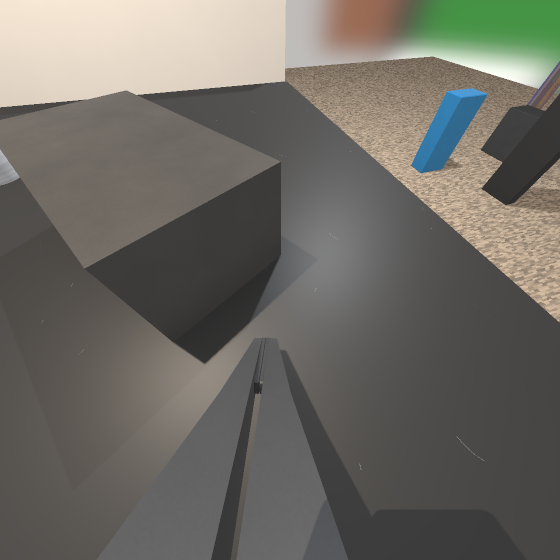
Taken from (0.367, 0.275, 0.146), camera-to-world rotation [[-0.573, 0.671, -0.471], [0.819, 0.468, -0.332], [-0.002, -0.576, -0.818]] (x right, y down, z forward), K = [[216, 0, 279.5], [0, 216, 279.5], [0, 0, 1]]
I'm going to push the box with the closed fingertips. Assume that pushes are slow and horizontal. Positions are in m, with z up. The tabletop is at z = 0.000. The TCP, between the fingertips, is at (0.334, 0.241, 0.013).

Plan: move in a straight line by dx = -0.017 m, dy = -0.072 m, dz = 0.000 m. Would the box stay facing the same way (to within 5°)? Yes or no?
Yes
